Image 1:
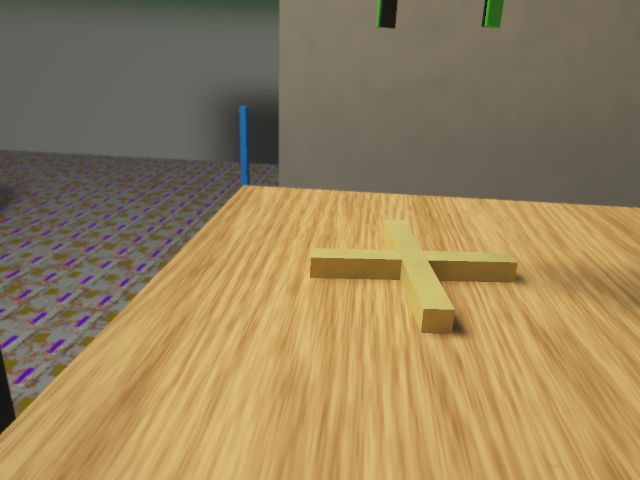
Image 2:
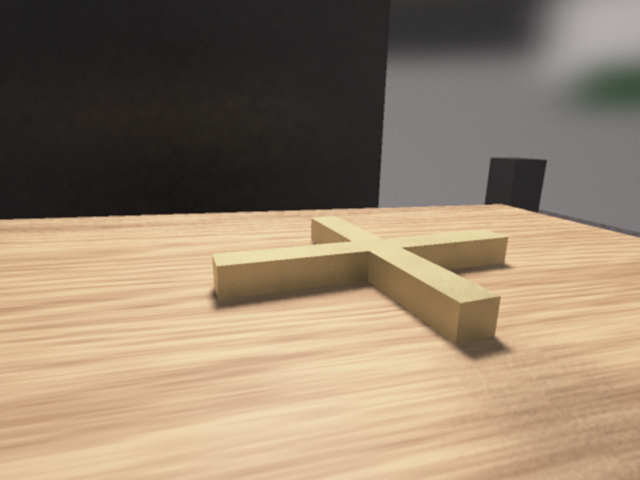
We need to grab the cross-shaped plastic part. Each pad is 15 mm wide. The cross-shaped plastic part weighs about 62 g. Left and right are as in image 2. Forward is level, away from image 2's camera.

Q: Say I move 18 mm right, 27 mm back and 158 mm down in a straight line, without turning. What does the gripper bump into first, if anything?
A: The cross-shaped plastic part
